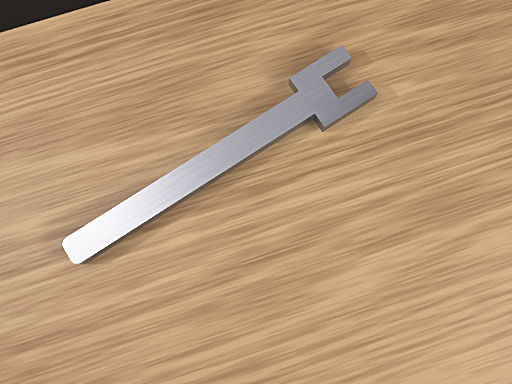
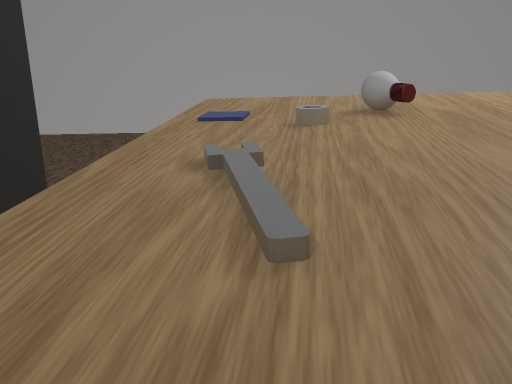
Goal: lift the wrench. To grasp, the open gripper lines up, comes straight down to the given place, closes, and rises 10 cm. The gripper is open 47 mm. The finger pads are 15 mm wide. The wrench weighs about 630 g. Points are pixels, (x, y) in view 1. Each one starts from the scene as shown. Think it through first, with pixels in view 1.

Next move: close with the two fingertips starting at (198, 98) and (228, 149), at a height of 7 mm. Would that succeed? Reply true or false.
Way in: a finger hits the wrench at (237, 147).
Answer: false

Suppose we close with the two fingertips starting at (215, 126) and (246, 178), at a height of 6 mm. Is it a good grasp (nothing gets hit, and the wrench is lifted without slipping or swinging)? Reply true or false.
Way in: clear.
The fingers overlap it by 6 mm from their tips.
Width at the pads: 21 mm
Once gripped, the pads press on it head-on.
Weight: about 630 g
Center of mass: (232, 151), 1 mm horizontally from the middle of where it's gripped
The pads can hold that.
Answer: true

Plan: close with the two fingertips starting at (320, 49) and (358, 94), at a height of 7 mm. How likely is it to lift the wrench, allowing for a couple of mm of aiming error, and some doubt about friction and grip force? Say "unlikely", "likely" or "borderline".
Way in: a finger hits the wrench at (354, 97).
Answer: unlikely

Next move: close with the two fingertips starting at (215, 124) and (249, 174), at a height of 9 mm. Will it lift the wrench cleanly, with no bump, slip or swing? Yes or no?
Way in: clear.
The fingers overlap it by 4 mm from their tips.
Width at the pads: 21 mm
Once gripped, the pads press on it head-on.
Weight: about 630 g
Center of mass: (232, 151), 1 mm horizontally from the middle of where it's gripped
The pads can hold that.
Answer: Yes

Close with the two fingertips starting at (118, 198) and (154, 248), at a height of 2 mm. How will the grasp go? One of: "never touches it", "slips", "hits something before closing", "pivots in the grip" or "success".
Way in: clear.
The fingers overlap it by 11 mm from their tips.
Width at the pads: 21 mm
Once gripped, the pads press on it head-on.
Weight: about 630 g
Center of mass: (232, 151), 90 mm horizontally from the middle of where it's gripped
That's more twist than the pads can resist.
Answer: pivots in the grip
